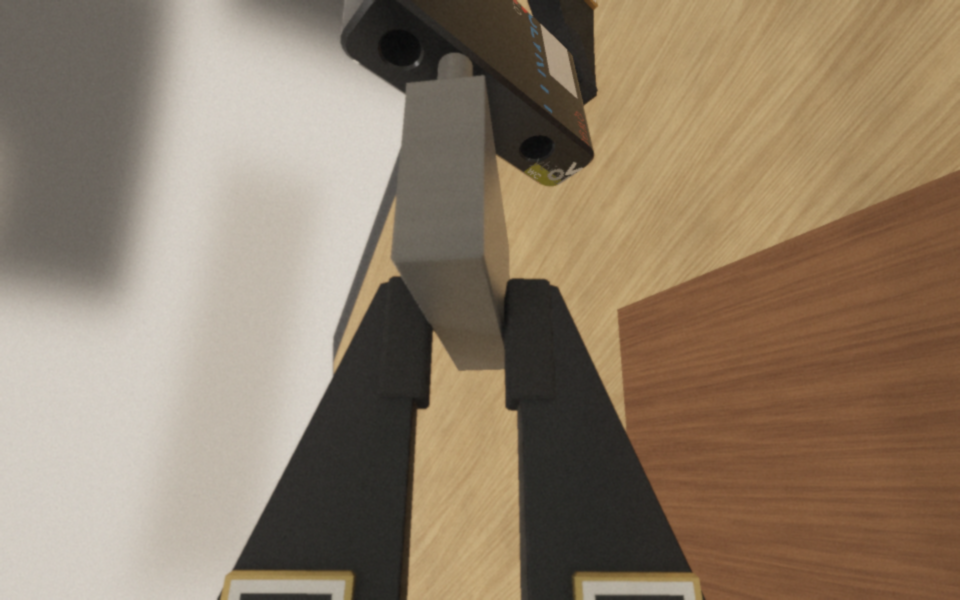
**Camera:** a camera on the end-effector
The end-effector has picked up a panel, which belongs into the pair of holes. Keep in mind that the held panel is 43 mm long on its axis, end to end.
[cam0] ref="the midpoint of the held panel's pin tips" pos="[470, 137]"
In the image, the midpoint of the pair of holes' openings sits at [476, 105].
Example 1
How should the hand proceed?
Tilt the panel's rear end 4° right and 4° towards the camera, pivoting on its leading end. Twist it 40° counterclockwise, as seen from its rear end. Shift the panel 1.8 mm right and 6.8 mm towards the camera. Then slide it straight in.
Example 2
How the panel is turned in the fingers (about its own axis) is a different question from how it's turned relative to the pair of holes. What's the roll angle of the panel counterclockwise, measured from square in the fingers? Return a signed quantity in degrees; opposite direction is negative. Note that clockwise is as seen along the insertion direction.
9
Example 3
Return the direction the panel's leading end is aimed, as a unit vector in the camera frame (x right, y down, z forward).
[0.01, -0.91, 0.41]
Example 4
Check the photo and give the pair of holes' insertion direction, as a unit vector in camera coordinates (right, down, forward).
[-0.06, -0.88, 0.47]
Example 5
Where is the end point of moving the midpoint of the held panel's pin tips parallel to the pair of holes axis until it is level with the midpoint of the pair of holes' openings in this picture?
[470, 132]
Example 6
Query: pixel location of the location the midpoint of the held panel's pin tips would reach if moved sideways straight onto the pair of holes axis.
[477, 110]
